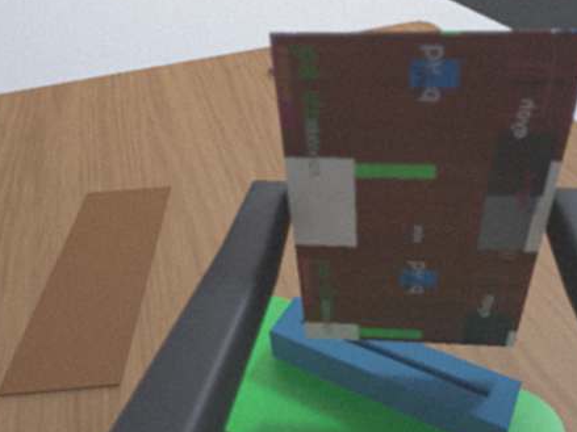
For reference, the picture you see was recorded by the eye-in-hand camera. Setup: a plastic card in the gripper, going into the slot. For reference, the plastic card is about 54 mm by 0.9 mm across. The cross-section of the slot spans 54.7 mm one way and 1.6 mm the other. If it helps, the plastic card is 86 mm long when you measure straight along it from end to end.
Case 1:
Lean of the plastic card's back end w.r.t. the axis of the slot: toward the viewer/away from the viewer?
Toward
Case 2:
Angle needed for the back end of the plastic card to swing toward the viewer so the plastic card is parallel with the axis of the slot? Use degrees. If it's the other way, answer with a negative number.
-2
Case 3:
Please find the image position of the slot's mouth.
(388, 354)
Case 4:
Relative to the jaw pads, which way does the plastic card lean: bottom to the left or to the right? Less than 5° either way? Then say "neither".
neither
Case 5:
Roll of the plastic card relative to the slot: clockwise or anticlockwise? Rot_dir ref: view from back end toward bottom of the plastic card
Anticlockwise
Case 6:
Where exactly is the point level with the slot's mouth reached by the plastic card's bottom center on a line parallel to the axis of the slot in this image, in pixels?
(406, 359)
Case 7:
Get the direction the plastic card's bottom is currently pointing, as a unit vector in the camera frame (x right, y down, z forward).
[0.05, 0.78, 0.62]
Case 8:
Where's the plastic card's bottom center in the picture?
(407, 341)
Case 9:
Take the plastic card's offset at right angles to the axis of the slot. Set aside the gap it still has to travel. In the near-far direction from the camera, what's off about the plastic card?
It's too near the camera.
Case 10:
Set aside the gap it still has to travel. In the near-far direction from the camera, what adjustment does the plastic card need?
Move it farther from the camera.
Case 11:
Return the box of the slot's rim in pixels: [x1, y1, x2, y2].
[303, 319, 486, 395]
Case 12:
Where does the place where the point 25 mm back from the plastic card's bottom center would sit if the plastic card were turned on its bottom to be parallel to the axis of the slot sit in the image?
(412, 274)
